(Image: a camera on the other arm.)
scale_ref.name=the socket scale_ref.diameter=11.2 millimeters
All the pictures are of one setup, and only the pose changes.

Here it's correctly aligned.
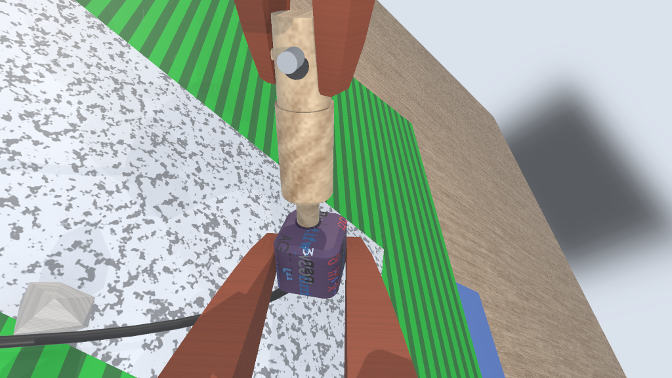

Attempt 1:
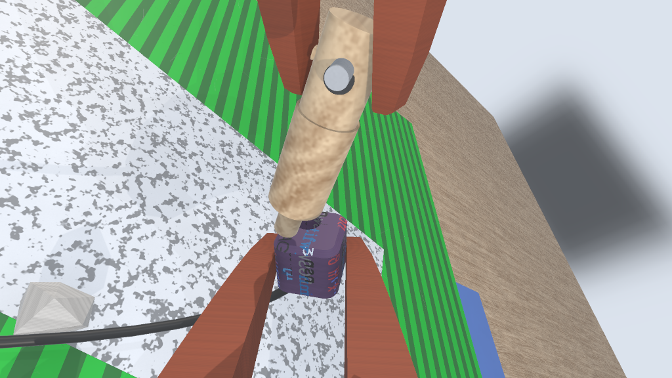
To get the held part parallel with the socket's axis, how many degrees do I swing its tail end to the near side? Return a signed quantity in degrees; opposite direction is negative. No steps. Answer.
-7
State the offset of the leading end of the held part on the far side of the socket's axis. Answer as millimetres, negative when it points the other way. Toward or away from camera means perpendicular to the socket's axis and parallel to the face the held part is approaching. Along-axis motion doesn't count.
-11
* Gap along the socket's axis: 5 mm

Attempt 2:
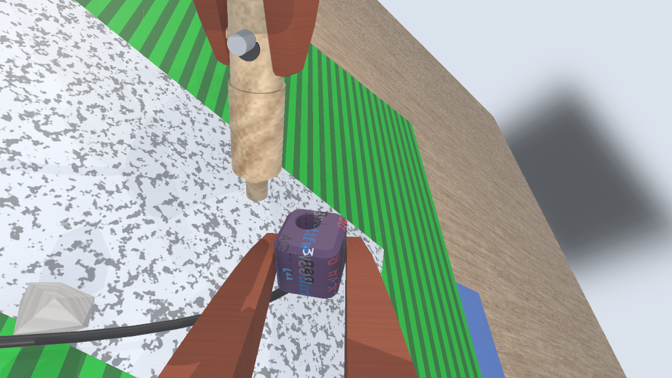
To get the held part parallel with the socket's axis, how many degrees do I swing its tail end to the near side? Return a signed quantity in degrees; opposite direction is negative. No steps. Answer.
-5
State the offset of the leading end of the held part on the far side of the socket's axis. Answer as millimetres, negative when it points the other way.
17
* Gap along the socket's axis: 4 mm

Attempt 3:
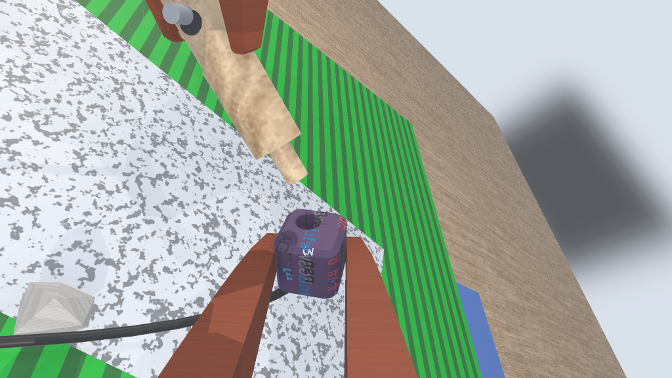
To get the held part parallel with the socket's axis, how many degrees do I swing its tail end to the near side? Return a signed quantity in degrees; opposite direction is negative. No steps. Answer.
21
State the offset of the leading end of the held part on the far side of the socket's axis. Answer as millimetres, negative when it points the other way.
3
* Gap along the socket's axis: 20 mm
